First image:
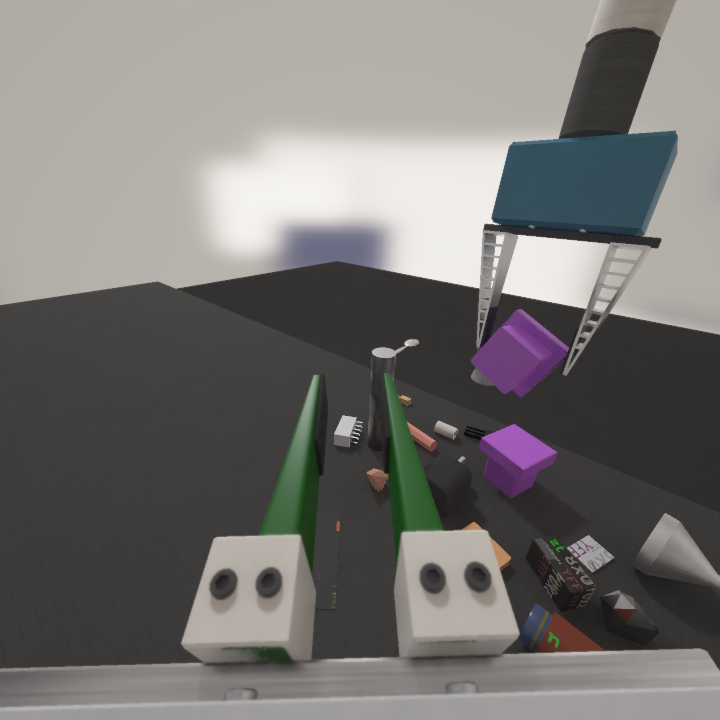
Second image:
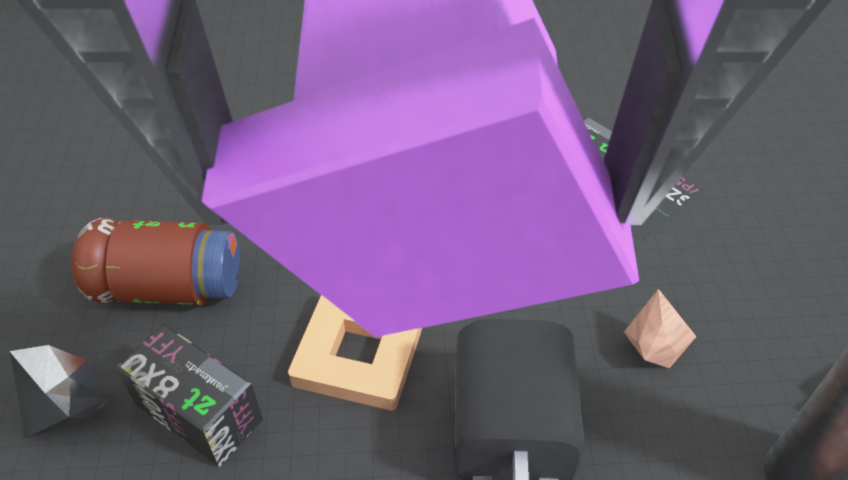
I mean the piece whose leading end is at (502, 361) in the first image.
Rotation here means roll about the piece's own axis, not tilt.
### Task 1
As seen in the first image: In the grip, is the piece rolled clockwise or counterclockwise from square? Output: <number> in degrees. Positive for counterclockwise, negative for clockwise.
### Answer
-26
